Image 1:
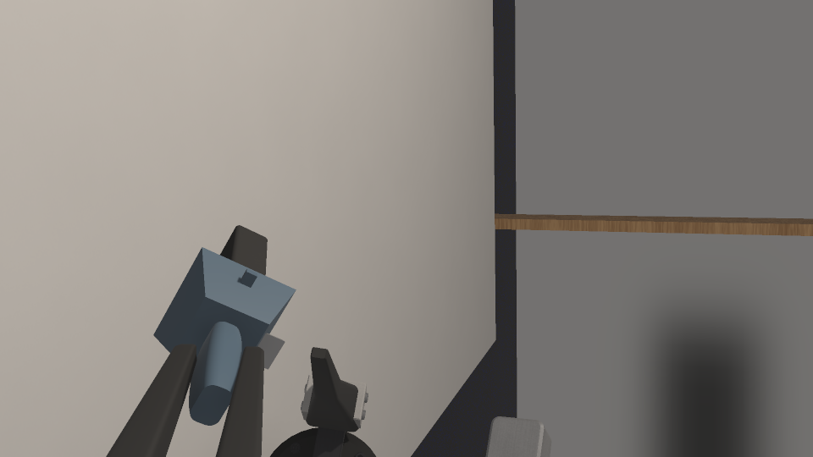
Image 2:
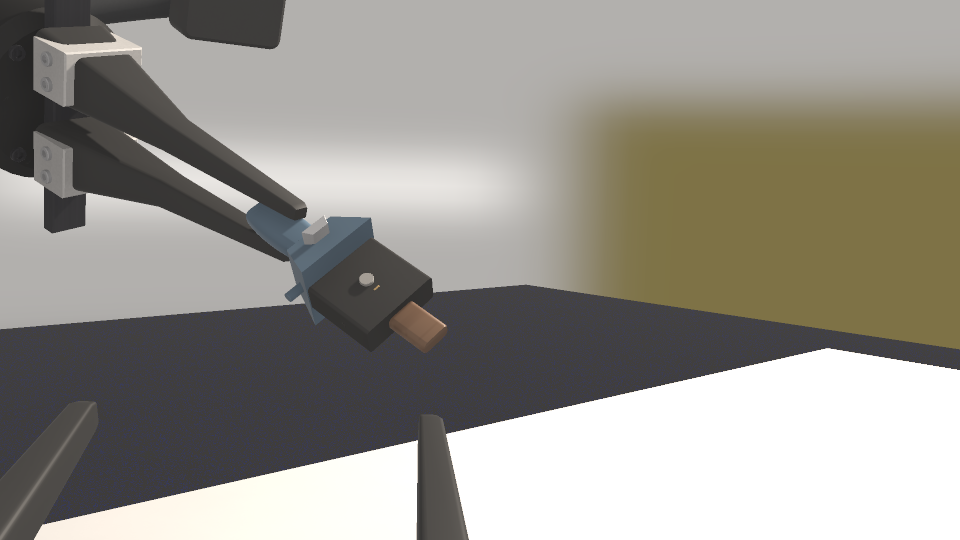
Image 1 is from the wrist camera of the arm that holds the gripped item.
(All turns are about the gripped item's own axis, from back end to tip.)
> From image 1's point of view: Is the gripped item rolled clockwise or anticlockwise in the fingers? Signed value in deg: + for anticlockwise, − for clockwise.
-27
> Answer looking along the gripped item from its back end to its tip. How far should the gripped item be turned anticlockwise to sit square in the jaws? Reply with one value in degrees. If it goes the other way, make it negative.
27
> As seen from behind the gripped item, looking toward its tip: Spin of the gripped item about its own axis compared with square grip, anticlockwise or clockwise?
clockwise
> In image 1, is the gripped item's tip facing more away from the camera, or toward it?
away
